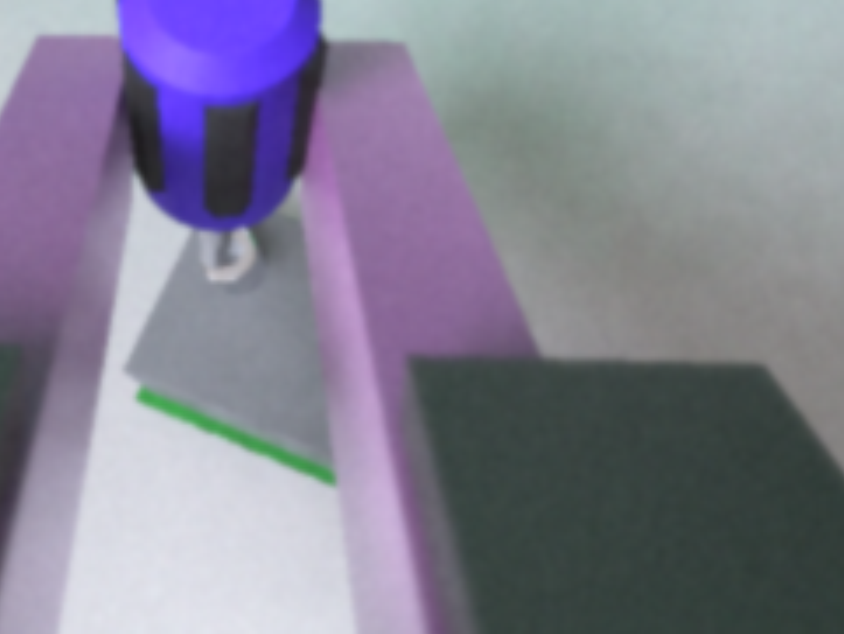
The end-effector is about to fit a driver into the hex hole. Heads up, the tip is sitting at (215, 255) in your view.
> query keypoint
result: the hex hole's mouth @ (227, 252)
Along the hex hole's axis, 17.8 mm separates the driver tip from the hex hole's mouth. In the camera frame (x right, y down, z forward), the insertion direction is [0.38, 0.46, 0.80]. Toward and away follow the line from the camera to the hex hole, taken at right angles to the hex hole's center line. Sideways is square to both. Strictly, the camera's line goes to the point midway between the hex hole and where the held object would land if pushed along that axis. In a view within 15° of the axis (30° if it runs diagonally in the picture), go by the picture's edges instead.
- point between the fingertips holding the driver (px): (218, 114)
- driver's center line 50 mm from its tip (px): (218, 100)
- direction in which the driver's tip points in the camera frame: [0.02, 0.45, 0.89]
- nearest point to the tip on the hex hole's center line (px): (188, 209)

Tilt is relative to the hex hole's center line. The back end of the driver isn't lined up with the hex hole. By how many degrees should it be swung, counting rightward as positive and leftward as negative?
-15°

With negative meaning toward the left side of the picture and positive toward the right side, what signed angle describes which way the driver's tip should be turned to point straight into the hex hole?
+15°

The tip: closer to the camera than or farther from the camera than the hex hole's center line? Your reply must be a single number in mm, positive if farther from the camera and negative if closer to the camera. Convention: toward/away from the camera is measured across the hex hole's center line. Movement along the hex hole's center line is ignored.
-9.6

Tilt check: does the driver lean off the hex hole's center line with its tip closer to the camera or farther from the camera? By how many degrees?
farther, 15 degrees
